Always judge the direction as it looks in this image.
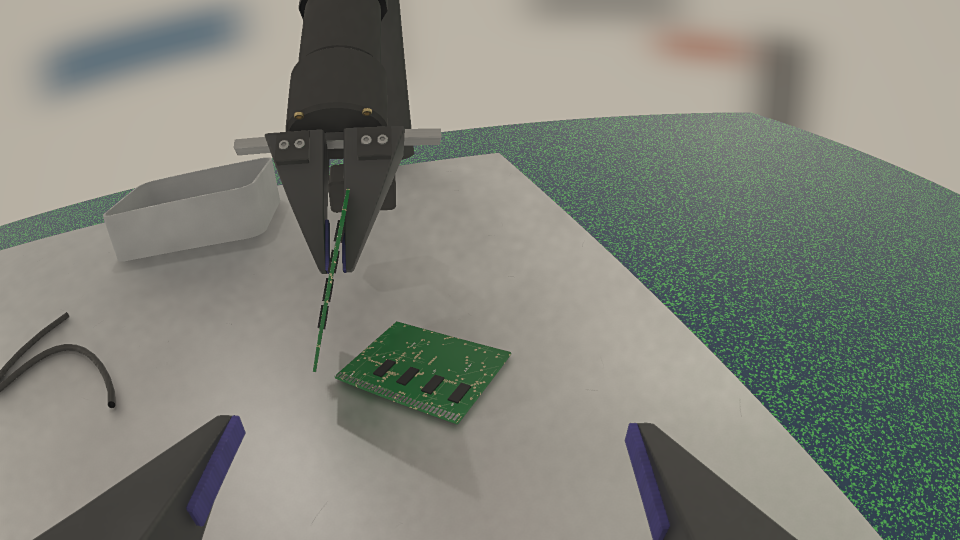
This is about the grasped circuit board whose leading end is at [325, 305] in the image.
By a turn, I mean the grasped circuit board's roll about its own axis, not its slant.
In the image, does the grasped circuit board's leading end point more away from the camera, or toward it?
toward
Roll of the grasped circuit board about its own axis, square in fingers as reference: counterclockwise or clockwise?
clockwise
